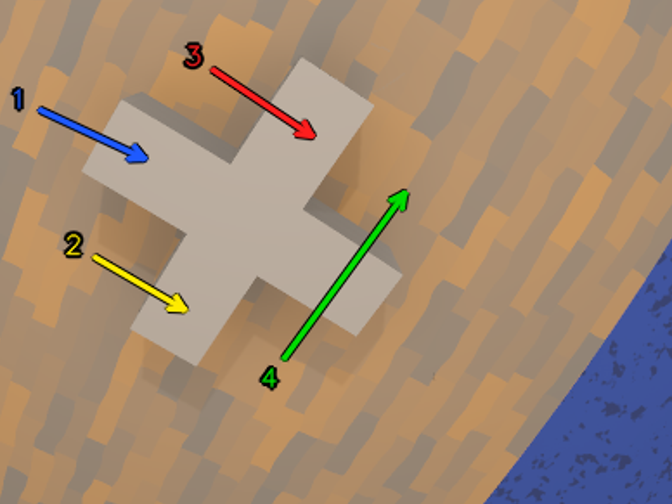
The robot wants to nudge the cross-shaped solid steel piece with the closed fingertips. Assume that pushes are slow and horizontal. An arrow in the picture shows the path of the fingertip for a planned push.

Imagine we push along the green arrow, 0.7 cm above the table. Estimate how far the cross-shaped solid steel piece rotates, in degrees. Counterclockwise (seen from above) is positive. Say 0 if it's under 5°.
47
